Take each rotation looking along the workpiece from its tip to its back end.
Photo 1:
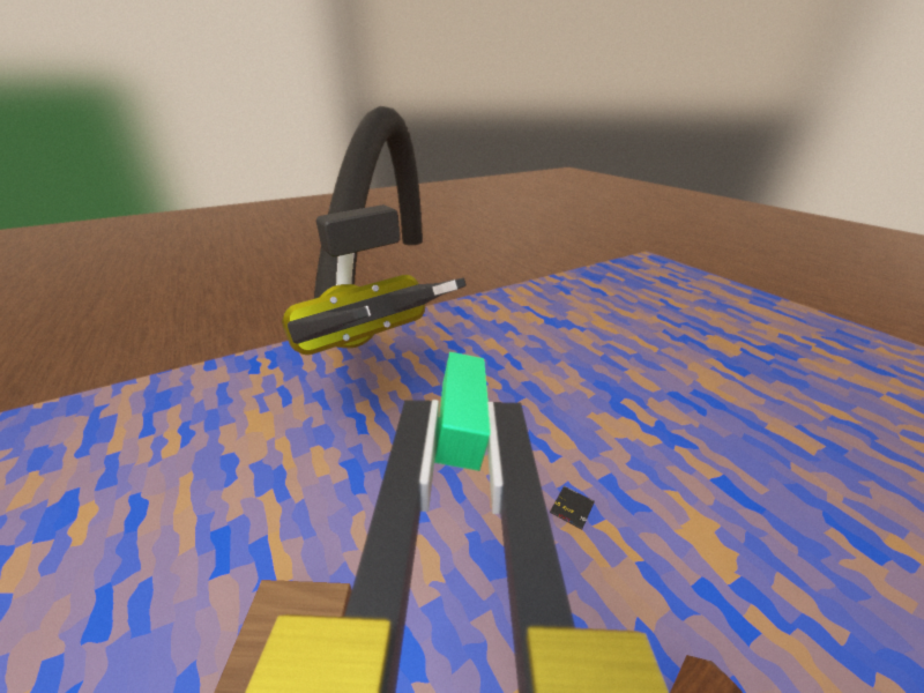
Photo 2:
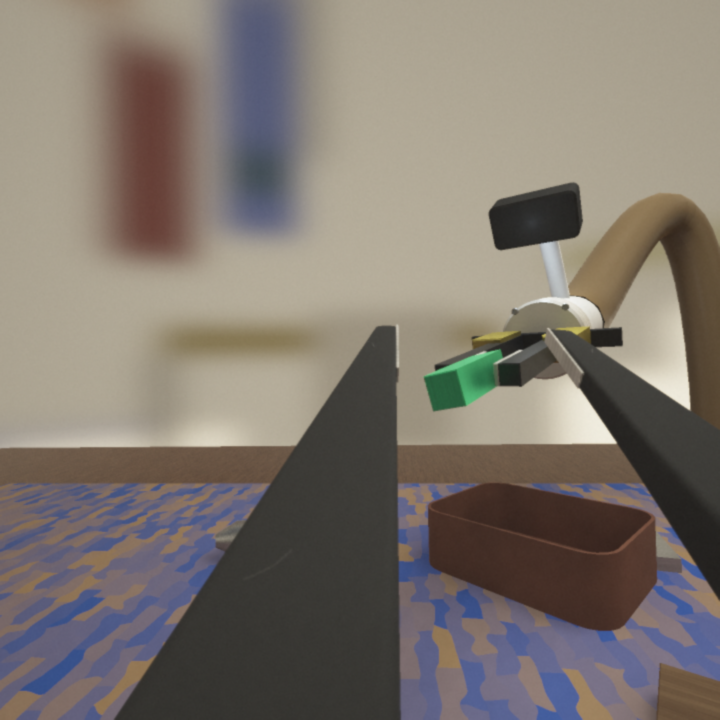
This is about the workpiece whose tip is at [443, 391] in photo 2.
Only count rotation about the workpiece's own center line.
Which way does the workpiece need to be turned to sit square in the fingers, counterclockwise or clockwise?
Clockwise

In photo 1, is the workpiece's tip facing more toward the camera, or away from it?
Away
